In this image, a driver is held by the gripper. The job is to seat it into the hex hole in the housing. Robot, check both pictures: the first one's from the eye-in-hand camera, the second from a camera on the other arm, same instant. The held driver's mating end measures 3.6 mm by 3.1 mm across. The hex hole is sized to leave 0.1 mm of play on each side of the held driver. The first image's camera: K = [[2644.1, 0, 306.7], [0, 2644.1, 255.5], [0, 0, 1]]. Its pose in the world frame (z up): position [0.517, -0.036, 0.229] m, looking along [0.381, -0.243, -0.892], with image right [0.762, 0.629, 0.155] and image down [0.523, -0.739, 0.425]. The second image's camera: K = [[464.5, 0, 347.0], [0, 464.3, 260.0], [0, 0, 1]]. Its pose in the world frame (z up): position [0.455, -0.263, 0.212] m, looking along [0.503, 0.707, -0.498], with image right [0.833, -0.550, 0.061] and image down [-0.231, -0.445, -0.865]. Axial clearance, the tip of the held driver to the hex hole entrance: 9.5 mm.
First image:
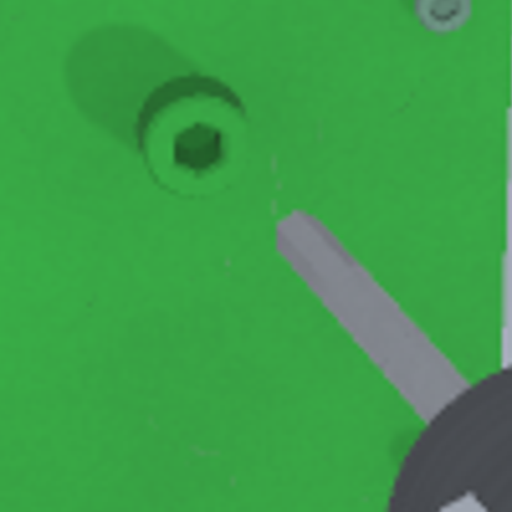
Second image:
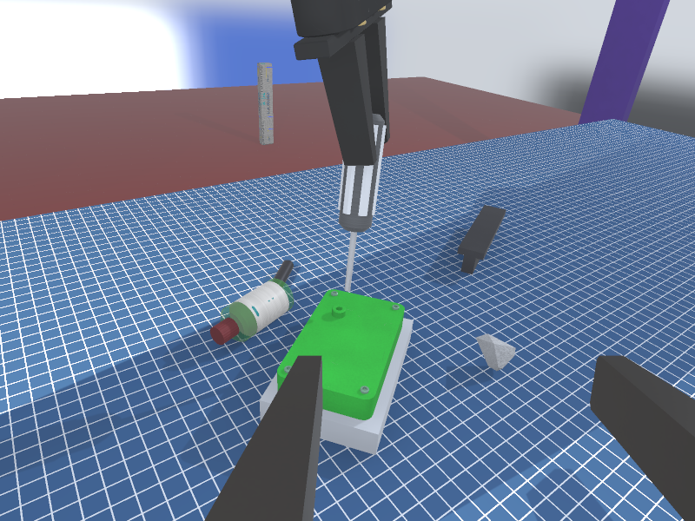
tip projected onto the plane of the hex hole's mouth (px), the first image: (276, 178)
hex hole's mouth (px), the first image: (198, 149)
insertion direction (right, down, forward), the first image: [-0.15, -0.42, 0.89]
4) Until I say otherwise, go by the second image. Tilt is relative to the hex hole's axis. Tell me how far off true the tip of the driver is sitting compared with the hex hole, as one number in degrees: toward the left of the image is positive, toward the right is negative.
2°
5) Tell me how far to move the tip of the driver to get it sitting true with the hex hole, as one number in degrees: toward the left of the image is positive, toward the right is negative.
-2°
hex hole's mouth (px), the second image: (339, 308)
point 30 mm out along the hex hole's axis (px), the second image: (341, 263)
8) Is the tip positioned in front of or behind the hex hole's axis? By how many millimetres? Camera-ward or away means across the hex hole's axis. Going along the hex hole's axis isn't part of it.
5 mm behind
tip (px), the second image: (347, 290)
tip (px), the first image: (296, 232)
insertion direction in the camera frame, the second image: [-0.06, 0.87, 0.50]
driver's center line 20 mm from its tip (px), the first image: (403, 353)
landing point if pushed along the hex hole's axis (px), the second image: (346, 303)
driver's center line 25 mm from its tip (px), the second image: (352, 249)
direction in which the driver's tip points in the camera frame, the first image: [-0.35, -0.39, 0.85]
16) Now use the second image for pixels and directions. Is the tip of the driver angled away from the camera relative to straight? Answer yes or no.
no
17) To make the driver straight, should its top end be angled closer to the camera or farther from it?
It should be angled closer to the camera.
